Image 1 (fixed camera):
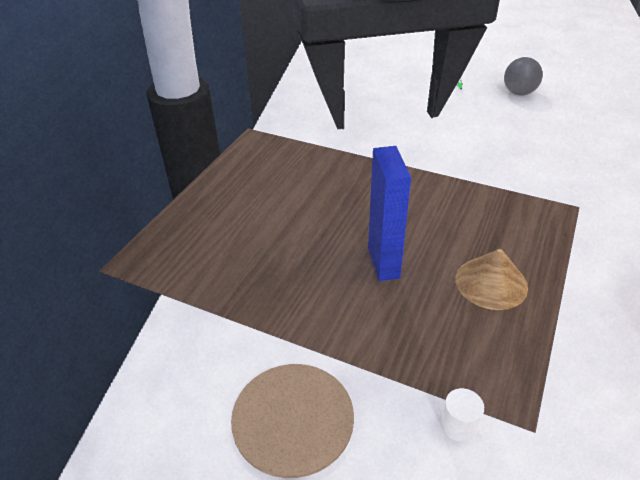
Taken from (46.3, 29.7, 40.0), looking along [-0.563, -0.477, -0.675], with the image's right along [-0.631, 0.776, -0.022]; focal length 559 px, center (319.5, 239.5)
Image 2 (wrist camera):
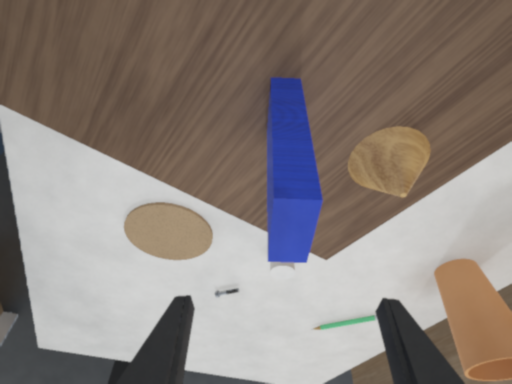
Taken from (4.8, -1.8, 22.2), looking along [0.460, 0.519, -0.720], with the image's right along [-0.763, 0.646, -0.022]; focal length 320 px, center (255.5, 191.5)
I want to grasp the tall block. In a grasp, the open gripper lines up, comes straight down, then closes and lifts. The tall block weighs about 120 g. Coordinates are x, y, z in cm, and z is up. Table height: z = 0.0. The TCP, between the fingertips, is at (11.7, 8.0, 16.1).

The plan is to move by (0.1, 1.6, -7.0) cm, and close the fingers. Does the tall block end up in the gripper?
Yes

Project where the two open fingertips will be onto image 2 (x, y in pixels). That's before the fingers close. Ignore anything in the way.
(231, 198) and (357, 199)
